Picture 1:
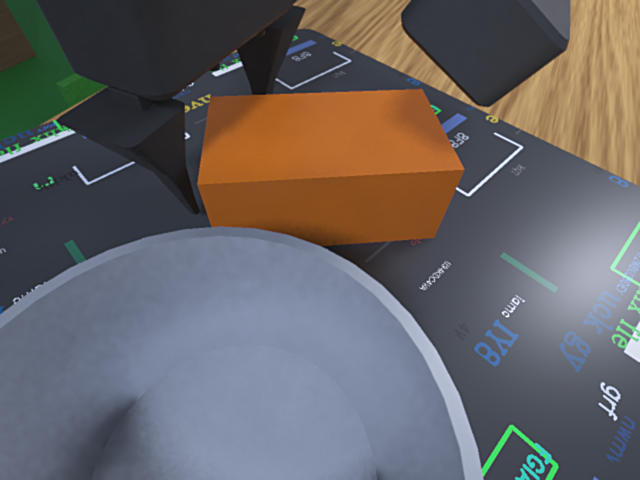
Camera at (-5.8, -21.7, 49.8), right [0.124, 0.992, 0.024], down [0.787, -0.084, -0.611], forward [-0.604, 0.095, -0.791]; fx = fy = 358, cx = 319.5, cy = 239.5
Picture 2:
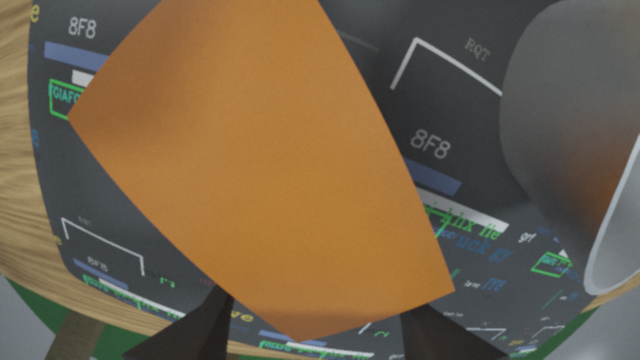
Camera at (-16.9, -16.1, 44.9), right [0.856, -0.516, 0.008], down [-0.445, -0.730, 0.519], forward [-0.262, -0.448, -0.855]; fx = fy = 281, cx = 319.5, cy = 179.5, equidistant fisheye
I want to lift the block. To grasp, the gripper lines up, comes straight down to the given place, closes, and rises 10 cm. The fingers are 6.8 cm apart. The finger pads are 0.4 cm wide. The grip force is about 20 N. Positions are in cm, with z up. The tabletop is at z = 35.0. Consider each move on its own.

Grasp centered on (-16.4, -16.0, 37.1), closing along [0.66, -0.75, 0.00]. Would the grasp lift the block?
No

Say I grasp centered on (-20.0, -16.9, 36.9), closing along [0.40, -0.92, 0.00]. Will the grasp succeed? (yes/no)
no

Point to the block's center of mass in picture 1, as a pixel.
(324, 168)
